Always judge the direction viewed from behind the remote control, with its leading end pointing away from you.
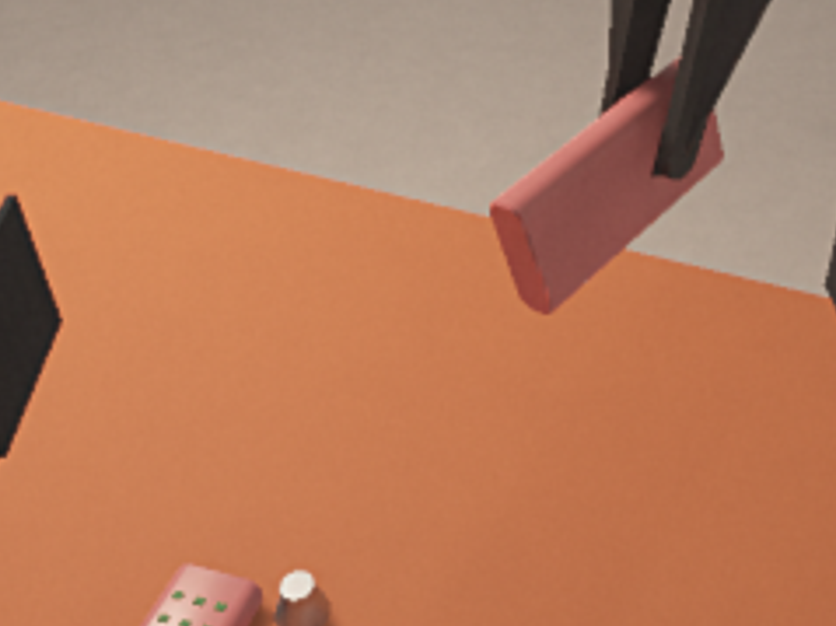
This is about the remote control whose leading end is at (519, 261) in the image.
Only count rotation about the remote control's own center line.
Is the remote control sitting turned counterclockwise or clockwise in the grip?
Clockwise
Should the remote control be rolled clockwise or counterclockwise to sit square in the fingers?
Counterclockwise
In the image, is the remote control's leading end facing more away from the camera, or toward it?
Toward
